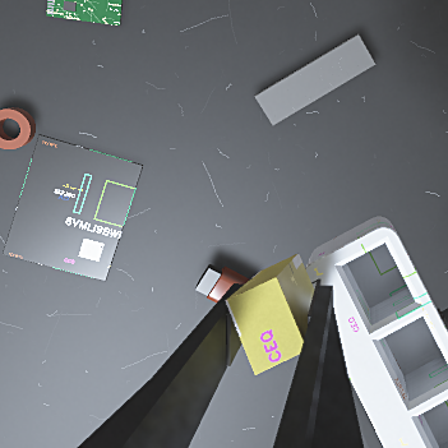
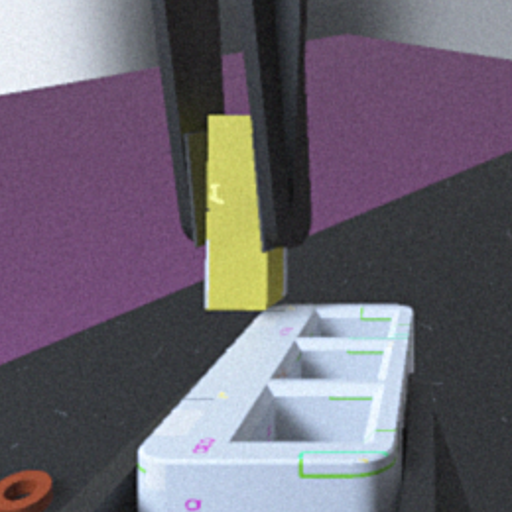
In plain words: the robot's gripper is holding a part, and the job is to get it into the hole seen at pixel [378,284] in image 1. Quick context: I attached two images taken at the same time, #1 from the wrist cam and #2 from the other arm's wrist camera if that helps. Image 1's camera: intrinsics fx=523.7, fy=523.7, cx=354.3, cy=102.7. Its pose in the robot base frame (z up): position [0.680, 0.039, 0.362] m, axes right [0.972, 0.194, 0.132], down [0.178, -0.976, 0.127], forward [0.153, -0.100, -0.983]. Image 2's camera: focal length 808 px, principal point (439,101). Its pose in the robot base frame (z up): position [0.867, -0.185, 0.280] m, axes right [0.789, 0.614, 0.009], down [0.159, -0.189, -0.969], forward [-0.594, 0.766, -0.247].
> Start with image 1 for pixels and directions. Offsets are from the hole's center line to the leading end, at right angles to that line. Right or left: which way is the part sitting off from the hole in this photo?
left

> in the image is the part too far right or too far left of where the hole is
too far left

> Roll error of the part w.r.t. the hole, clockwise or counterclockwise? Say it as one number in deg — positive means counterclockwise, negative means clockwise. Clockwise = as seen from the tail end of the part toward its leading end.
-3

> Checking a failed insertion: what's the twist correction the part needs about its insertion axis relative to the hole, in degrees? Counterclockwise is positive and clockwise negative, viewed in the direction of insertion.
3°

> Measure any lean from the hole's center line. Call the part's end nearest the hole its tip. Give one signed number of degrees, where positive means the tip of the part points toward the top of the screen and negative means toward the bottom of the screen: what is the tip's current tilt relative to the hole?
-2

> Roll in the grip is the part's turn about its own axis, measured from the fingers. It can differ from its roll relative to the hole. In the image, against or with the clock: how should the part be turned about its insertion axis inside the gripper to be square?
with the clock

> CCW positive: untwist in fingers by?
-25°
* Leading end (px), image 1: (290,289)
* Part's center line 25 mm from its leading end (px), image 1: (280,303)
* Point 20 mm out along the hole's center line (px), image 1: (381,298)
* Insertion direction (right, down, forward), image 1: [0.00, 0.11, 0.99]
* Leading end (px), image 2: (247,302)
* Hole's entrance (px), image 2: (351,322)
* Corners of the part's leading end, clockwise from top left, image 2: (205,309), (230,295), (285,295), (266,310)
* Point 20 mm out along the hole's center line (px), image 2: (351,245)
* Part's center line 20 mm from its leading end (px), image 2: (248,230)
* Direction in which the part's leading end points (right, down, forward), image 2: [0.00, 1.00, -0.07]
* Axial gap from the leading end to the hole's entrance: 1.9 mm
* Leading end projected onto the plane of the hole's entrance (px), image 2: (247,308)
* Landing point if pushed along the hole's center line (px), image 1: (291,287)

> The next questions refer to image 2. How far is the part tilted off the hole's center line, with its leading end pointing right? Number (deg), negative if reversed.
-1
